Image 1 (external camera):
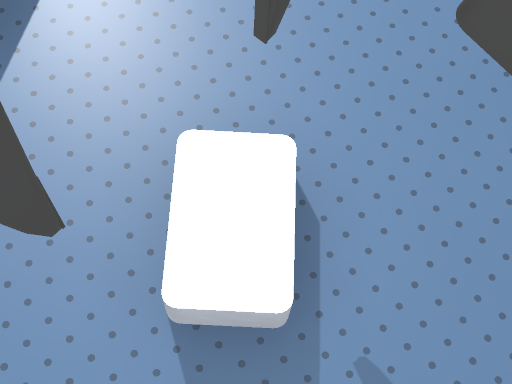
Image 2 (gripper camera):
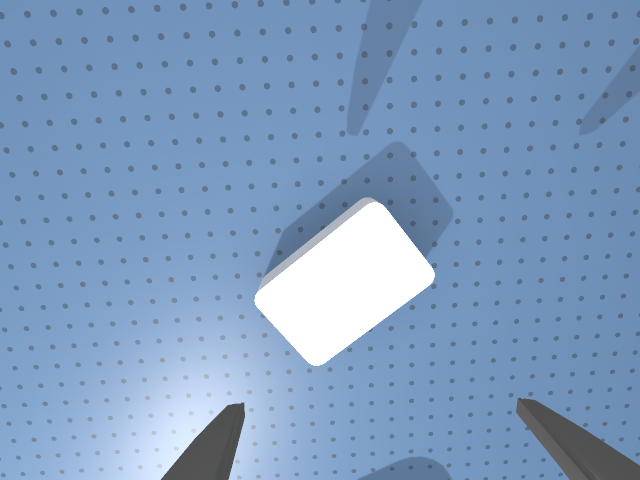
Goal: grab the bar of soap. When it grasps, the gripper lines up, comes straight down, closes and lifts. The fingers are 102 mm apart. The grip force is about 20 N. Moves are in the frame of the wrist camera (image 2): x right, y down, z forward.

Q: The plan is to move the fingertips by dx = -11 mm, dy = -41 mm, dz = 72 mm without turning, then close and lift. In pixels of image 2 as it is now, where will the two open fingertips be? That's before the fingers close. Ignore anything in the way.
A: (252, 278) and (429, 276)

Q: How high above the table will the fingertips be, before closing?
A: 6 mm

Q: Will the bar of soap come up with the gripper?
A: Yes.

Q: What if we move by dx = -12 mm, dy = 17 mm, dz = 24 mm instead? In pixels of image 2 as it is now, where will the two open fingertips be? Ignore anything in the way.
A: (228, 421) and (459, 417)

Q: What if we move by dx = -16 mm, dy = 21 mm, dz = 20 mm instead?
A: (216, 436) and (453, 432)
